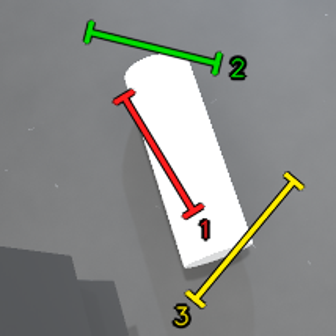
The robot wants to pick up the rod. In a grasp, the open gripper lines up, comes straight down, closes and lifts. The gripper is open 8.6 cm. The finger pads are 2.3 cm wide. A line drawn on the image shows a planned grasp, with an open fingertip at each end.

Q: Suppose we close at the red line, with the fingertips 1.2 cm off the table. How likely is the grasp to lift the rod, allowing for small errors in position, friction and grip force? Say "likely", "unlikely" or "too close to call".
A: unlikely
